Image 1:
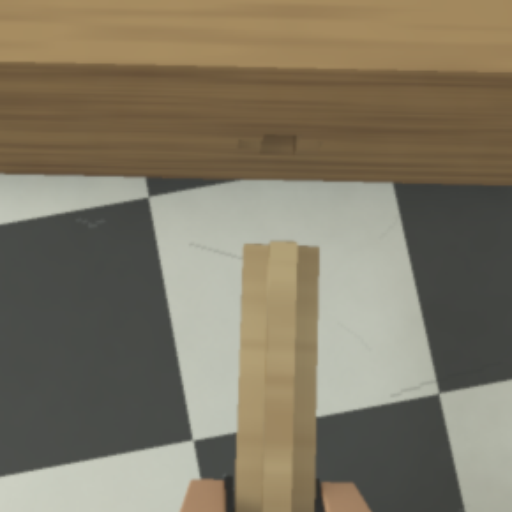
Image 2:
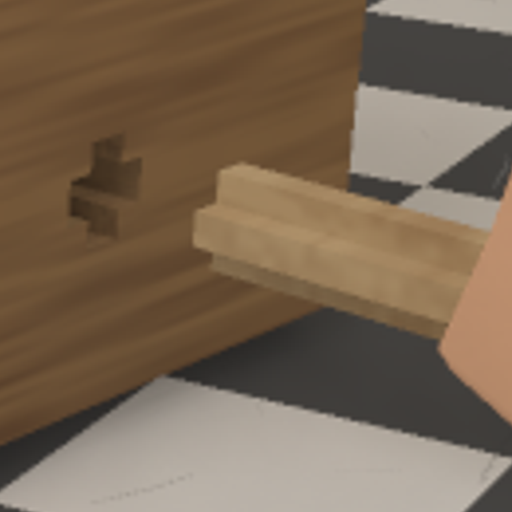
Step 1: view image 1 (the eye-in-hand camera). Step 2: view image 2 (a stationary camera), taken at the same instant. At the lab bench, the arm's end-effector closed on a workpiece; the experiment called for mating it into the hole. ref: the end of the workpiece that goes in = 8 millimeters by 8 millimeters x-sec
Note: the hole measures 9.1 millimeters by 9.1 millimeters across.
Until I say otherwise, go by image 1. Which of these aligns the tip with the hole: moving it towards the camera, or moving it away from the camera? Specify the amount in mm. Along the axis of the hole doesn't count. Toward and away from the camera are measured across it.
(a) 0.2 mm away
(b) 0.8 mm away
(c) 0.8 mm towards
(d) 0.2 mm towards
b

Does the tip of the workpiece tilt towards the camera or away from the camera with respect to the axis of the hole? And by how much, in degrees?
away, 0.4°

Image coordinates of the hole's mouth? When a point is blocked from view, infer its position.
(279, 145)

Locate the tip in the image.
(280, 246)

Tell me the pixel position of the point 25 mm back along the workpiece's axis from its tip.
(274, 485)

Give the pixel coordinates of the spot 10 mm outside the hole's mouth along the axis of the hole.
(278, 235)

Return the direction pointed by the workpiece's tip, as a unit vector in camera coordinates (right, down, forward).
[0.04, -0.99, 0.17]

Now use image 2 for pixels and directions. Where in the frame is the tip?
(224, 216)

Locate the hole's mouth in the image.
(105, 192)

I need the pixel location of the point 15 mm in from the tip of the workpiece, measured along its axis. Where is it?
(391, 264)

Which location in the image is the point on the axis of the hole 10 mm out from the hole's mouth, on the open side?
(208, 222)

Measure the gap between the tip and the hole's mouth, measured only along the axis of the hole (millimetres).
11.4 mm

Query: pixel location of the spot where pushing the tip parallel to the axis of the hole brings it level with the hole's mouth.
(107, 182)

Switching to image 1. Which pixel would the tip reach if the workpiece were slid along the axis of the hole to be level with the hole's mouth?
(281, 143)
